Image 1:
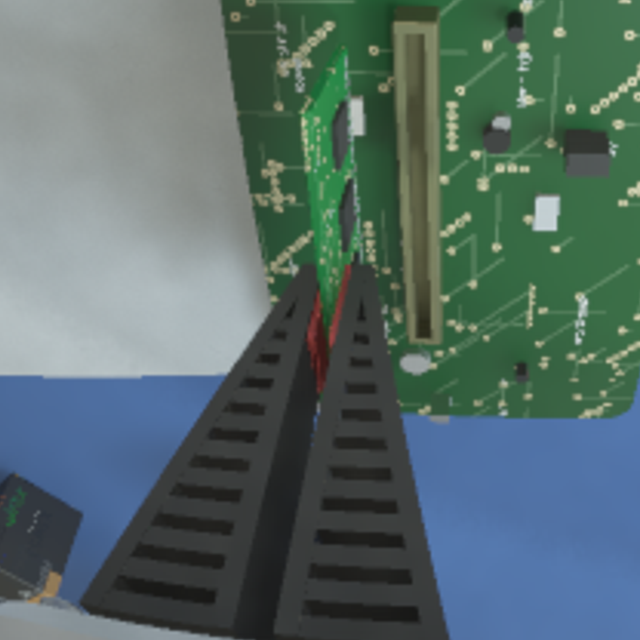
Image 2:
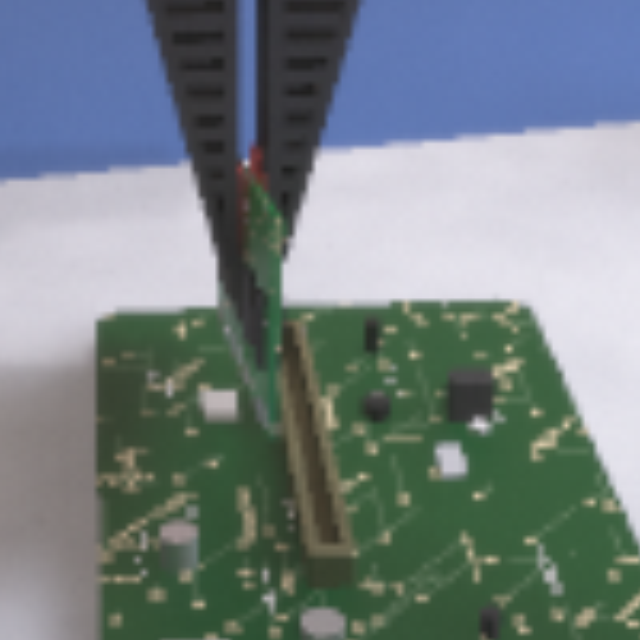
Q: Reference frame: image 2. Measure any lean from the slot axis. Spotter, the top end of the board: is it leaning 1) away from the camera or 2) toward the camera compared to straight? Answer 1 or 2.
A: 1
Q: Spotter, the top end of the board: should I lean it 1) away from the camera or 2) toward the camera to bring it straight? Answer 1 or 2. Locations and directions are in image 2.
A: 2
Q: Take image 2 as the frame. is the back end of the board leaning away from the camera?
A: yes
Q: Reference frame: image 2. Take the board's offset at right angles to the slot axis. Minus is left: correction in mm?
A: 10.8 mm
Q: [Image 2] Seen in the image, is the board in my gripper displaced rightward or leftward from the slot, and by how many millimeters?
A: Leftward, 10.8 mm
